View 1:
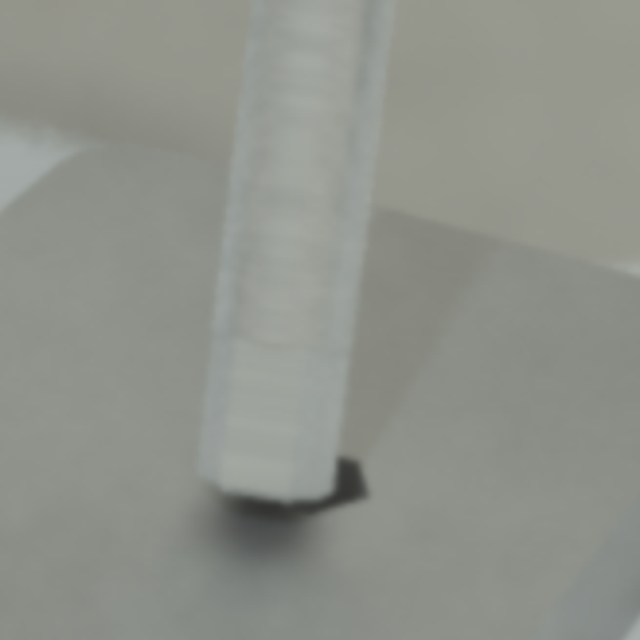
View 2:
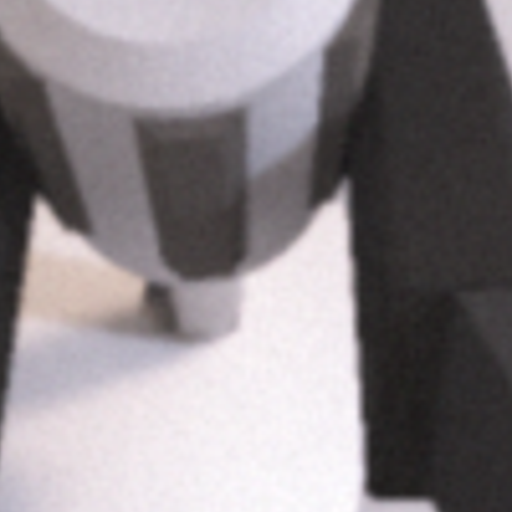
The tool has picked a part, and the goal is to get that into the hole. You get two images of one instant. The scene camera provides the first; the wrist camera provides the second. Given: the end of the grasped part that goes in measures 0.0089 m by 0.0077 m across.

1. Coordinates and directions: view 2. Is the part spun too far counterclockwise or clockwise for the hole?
Counterclockwise

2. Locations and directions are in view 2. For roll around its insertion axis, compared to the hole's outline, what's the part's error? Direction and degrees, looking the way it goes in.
Counterclockwise 10.9°

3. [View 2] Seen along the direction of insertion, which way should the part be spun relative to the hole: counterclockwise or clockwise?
It should be spun clockwise.

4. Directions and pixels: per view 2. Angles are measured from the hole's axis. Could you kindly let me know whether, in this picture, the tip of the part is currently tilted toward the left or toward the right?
The tip is tilted toward the right.

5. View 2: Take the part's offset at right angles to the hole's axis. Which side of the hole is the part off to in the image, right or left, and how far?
Right, 4.6 mm

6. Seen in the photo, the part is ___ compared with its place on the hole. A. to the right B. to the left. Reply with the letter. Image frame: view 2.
A

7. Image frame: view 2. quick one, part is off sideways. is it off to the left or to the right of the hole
to the right

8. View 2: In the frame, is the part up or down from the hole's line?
It's down from the line in the frame.
